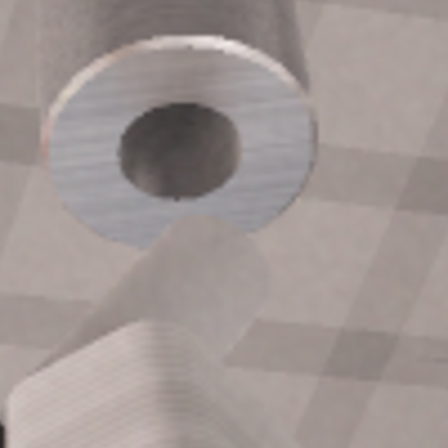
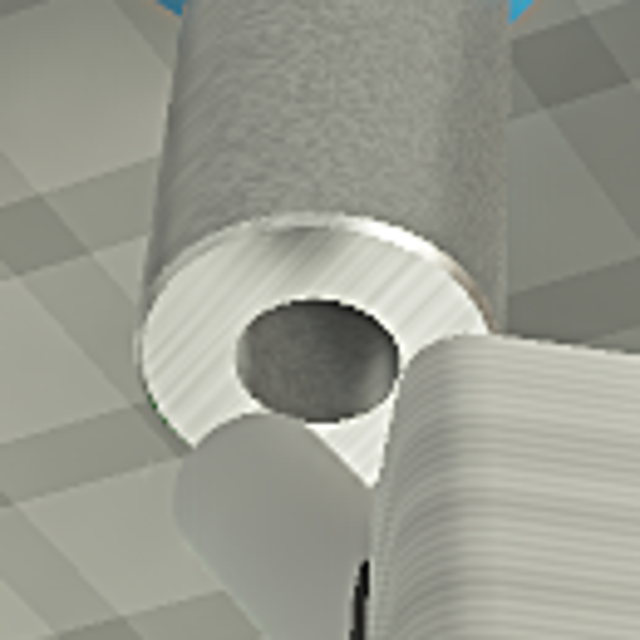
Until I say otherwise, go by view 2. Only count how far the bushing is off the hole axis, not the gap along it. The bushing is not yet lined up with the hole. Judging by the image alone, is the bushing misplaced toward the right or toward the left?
Toward the left

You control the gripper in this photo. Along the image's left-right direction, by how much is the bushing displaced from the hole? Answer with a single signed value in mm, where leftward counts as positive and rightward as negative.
+2.1 mm

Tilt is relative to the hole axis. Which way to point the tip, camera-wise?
Toward the camera.

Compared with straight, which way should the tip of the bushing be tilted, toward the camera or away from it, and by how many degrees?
Toward the camera, 22°

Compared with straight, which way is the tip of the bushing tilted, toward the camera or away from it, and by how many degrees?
Away from the camera, 22°

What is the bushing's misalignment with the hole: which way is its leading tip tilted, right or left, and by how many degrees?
Left, 23 degrees

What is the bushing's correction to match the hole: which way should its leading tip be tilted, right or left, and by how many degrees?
Right, 23 degrees
